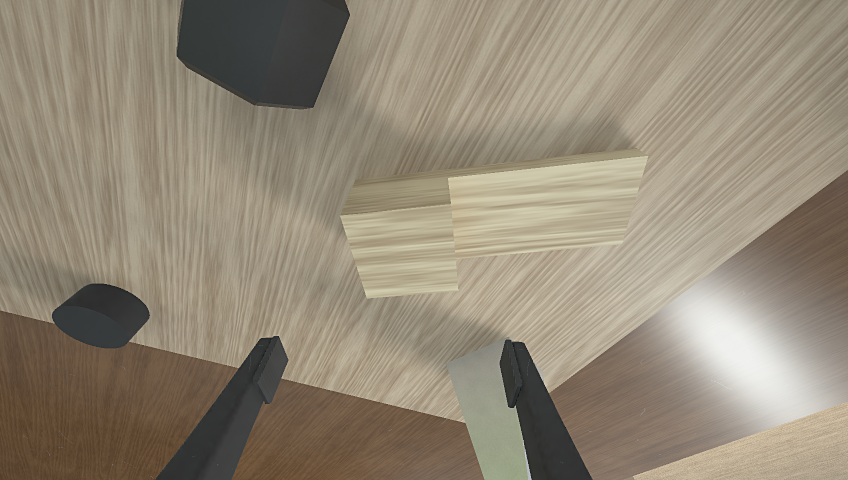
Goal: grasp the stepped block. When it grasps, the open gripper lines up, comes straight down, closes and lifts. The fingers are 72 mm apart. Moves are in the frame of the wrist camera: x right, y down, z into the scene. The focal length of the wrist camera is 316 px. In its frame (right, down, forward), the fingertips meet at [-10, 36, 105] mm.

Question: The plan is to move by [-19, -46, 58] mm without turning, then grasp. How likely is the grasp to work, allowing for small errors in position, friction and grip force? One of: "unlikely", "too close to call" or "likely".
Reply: unlikely
